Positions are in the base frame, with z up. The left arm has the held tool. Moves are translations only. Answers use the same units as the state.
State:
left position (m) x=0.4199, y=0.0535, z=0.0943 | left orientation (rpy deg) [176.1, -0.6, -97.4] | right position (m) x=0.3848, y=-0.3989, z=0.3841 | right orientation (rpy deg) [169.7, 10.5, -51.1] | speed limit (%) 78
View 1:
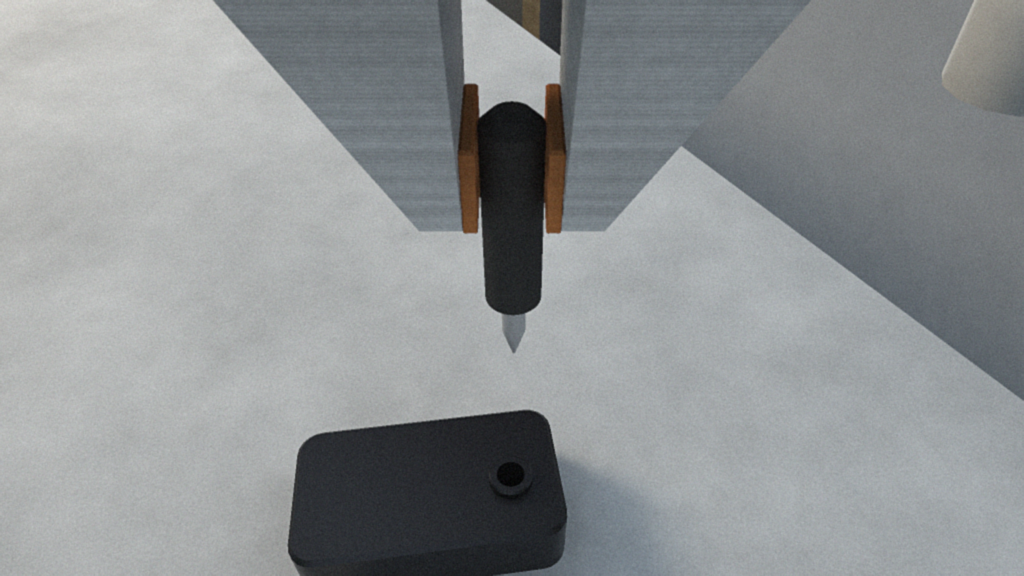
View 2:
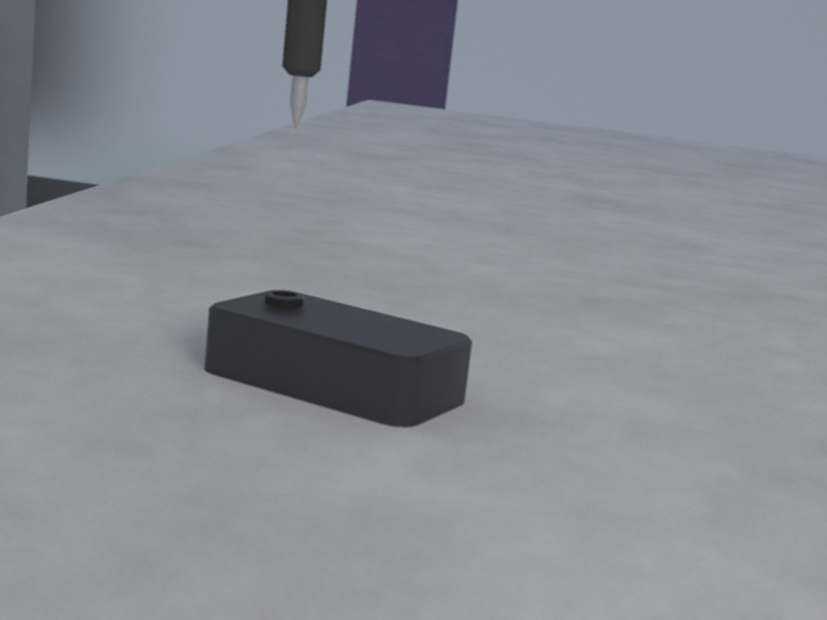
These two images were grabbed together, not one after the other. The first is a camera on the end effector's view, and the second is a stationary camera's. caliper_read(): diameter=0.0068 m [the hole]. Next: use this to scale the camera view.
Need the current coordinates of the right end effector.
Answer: x=0.3848, y=-0.3989, z=0.3841
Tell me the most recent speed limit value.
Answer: 78%
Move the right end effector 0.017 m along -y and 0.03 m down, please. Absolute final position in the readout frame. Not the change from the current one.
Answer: x=0.3848, y=-0.4159, z=0.3541
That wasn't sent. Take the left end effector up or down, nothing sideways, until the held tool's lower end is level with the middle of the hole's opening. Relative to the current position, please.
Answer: x=0.0000, y=0.0000, z=-0.0443
